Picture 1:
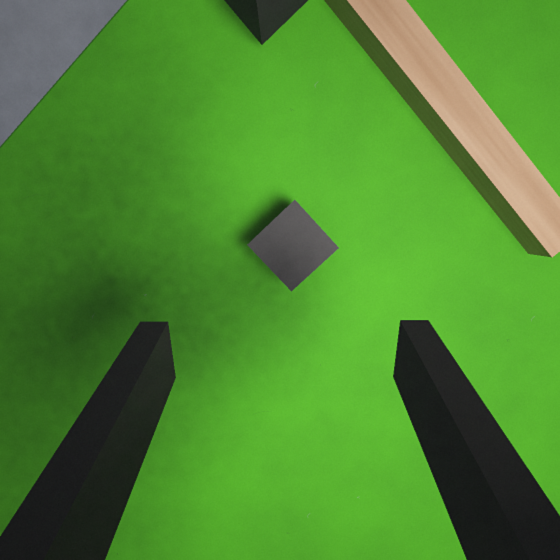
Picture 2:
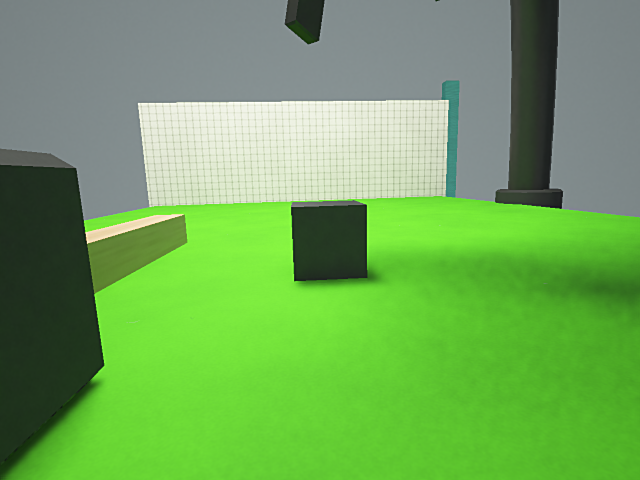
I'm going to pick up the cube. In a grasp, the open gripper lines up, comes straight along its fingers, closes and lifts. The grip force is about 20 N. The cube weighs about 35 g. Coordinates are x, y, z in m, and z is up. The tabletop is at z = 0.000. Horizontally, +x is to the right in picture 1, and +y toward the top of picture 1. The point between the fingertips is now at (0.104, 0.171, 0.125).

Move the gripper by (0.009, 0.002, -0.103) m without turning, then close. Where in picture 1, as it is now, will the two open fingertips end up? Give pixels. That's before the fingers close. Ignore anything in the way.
(238, 286) and (360, 285)

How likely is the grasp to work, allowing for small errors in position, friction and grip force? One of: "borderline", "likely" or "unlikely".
unlikely

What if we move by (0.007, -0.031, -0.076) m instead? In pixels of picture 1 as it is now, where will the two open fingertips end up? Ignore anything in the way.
(230, 359) and (365, 358)

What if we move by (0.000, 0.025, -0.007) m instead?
(175, 263) and (392, 262)

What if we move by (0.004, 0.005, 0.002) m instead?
(184, 333) and (412, 332)

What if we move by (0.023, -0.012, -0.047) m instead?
(258, 340) and (418, 339)

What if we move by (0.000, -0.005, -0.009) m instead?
(181, 353) and (387, 352)

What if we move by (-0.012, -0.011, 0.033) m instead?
(85, 439) and (381, 439)

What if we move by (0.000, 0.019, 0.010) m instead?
(160, 291) and (408, 290)

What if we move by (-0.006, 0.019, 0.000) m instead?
(151, 286) and (379, 285)
